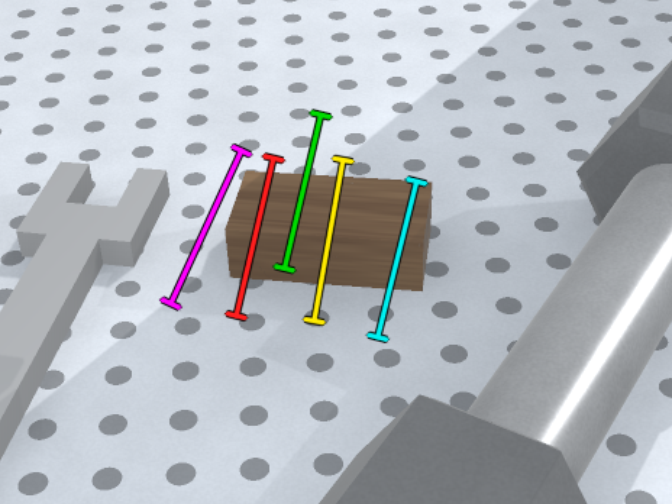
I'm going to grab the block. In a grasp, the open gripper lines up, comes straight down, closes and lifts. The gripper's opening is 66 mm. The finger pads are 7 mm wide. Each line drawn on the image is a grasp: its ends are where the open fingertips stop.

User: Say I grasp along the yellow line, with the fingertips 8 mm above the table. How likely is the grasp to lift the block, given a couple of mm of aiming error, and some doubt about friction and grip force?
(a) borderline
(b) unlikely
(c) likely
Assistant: c
